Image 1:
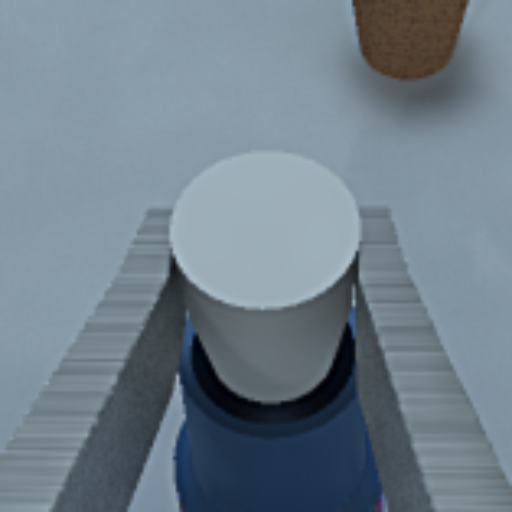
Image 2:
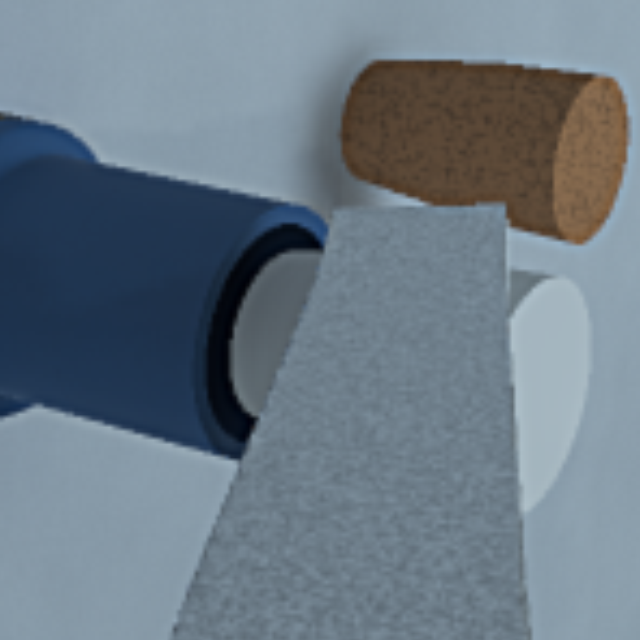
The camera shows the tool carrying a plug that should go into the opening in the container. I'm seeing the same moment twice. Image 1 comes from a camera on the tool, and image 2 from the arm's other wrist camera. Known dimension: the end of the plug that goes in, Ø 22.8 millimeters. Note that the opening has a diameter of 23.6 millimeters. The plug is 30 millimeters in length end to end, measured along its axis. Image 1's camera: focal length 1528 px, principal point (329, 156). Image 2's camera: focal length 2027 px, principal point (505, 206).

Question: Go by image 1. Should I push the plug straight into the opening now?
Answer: Yes. It's lined up and straight, so slide it straight in.

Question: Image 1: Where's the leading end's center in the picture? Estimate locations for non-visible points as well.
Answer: (272, 346)

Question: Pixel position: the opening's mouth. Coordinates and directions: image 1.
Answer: (273, 350)

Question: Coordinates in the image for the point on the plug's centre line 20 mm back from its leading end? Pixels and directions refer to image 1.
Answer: (267, 270)

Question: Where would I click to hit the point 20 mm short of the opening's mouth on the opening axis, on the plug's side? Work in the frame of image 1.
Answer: (268, 275)

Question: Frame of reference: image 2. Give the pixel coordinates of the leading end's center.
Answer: (280, 334)

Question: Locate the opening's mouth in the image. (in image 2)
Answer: (272, 333)

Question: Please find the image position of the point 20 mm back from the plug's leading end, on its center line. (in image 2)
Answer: (446, 375)

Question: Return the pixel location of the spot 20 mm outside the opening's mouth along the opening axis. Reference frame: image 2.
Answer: (437, 373)

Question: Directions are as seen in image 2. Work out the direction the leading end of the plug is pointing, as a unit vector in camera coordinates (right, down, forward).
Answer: [-0.88, -0.18, 0.44]

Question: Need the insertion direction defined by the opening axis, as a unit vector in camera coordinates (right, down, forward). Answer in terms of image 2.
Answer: [-0.88, -0.18, 0.44]

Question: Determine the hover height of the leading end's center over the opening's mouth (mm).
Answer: 1 mm

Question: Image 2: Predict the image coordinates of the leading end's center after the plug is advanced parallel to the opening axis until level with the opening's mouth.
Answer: (272, 332)

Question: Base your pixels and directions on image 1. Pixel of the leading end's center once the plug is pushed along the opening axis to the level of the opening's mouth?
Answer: (272, 350)

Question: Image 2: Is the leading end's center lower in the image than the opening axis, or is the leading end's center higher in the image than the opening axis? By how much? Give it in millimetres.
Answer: 0 mm

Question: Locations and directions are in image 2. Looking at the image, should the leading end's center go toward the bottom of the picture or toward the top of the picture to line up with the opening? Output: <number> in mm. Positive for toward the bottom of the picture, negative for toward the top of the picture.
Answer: 0
